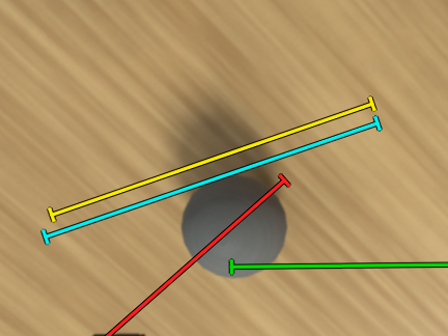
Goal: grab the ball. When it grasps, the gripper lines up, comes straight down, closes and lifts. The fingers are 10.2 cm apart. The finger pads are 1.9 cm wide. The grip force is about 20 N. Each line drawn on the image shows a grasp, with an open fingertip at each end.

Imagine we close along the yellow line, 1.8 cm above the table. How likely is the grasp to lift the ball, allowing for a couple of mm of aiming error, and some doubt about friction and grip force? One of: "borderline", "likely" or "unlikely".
unlikely
